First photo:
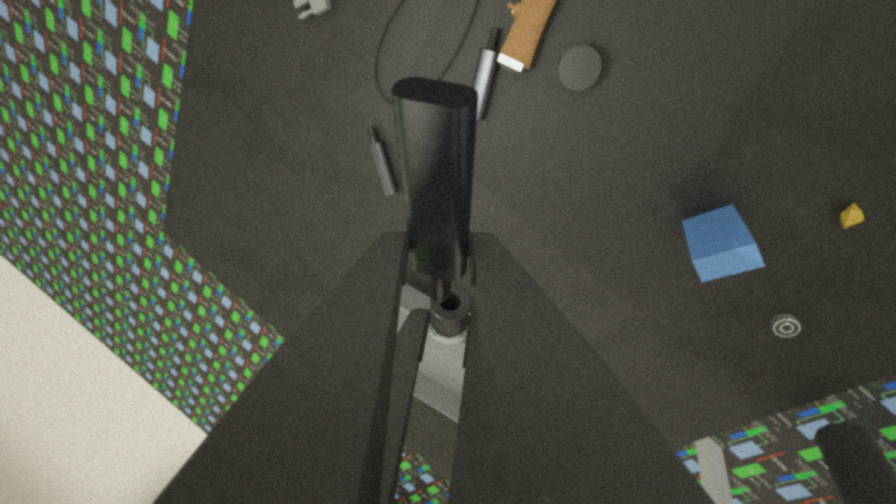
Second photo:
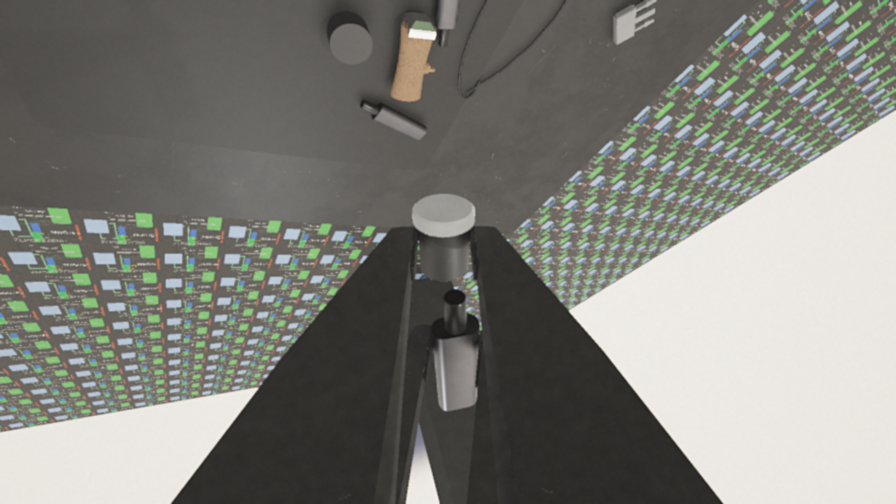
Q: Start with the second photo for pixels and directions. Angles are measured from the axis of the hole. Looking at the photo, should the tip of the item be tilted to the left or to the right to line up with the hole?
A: To the right.
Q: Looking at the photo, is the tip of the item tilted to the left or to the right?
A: To the left.
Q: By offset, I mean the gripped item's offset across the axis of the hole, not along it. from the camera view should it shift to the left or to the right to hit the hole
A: to the left
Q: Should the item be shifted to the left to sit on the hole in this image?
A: Yes
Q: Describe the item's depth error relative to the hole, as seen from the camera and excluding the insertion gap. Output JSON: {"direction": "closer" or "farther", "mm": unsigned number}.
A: {"direction": "closer", "mm": 3.0}
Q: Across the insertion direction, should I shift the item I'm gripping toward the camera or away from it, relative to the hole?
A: I should shift it away from the camera.
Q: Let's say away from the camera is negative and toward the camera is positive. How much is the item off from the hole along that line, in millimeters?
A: +3.0 mm
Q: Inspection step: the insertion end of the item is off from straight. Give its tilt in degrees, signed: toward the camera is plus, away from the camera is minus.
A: 7°
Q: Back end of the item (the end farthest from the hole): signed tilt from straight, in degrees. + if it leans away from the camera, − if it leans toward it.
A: 7°
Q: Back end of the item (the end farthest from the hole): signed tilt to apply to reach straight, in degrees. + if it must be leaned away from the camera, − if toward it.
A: -7°
